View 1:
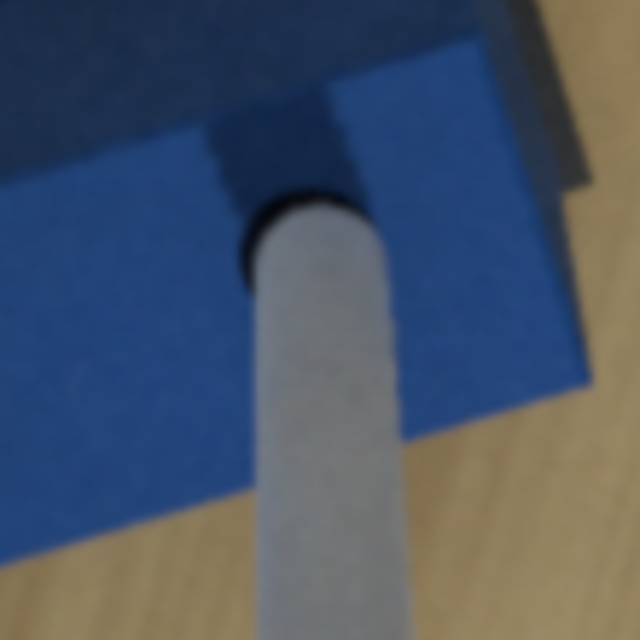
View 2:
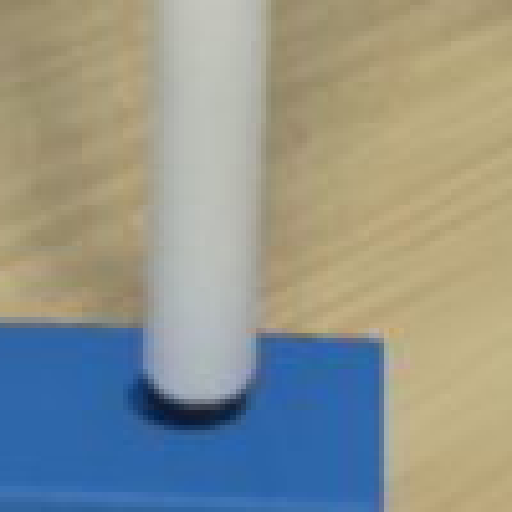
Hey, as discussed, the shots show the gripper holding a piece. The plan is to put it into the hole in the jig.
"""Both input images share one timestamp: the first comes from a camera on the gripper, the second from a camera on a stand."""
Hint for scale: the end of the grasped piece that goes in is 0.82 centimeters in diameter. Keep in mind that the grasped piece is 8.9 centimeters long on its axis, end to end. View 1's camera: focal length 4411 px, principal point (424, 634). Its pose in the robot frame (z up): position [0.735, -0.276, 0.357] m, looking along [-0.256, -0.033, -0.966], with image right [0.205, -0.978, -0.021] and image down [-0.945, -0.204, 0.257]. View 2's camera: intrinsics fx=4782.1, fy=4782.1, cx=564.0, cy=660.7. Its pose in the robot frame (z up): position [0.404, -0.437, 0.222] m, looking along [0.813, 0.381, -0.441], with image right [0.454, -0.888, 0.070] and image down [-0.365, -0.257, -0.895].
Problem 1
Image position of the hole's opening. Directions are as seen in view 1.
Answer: (310, 256)
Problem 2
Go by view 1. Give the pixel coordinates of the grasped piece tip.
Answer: (321, 263)
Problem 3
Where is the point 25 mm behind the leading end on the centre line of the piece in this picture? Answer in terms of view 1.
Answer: (327, 417)
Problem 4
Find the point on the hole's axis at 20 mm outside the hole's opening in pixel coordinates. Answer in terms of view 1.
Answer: (309, 359)
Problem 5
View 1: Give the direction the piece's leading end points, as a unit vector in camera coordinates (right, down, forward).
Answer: [-0.03, -0.43, 0.90]
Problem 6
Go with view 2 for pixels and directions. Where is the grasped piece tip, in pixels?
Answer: (198, 374)
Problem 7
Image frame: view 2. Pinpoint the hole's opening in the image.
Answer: (187, 398)
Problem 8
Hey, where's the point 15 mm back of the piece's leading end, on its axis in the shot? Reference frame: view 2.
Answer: (204, 201)
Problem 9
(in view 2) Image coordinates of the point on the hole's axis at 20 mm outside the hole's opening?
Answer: (196, 158)
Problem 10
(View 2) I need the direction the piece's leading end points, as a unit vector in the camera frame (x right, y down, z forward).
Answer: [-0.07, 0.79, 0.61]
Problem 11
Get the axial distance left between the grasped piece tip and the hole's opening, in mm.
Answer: 2.1
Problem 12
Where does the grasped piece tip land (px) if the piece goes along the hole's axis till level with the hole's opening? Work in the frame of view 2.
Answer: (197, 398)
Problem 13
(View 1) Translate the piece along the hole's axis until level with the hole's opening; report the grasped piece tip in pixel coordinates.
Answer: (321, 253)
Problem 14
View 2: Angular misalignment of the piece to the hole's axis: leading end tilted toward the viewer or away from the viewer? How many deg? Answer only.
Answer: 3.2° away
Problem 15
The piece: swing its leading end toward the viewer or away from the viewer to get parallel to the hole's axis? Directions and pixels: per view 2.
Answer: toward
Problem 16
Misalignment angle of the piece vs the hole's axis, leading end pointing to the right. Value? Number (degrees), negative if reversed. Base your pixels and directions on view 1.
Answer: -0.9
